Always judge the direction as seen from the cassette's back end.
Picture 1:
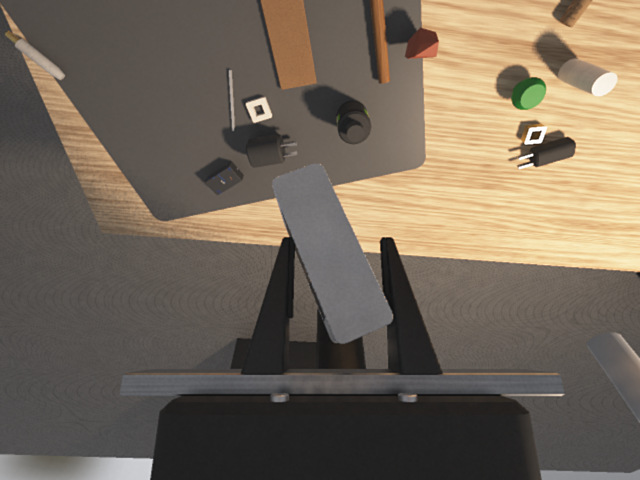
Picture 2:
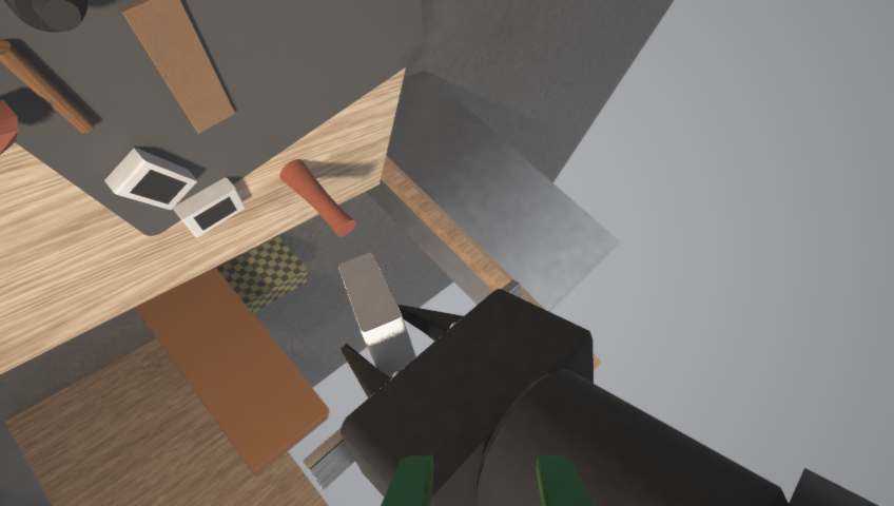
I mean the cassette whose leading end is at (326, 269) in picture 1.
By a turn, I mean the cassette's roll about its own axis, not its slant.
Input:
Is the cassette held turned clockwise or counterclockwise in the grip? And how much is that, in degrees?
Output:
counterclockwise, 23 degrees
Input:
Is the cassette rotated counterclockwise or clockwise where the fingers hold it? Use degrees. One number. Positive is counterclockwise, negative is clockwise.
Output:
23
